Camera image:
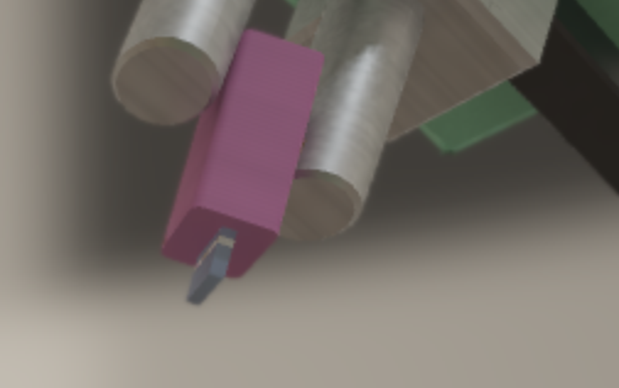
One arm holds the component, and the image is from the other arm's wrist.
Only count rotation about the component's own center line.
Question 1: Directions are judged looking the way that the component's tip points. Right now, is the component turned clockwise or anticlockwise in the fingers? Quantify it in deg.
22° clockwise
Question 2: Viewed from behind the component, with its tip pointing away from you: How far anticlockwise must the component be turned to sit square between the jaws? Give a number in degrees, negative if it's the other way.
22
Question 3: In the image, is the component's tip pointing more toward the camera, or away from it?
toward
